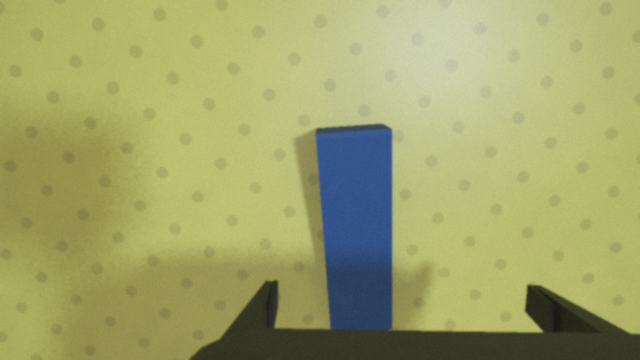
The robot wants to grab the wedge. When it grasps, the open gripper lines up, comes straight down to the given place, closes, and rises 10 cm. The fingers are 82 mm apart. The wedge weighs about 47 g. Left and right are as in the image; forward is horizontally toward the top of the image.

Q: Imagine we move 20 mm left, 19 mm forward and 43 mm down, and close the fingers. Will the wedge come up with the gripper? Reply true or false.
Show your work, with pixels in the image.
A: Open fingertips: [236, 206] and [435, 209]
Their height above the table: 29 mm
Way in: clear.
Between the pads: nothing. They close 5 mm short of it.
Answer: false

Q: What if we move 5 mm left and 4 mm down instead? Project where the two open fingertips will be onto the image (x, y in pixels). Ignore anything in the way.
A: [264, 288] and [504, 292]

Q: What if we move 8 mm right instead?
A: [301, 294] and [548, 298]

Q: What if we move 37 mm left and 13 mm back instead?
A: [169, 329] and [413, 333]
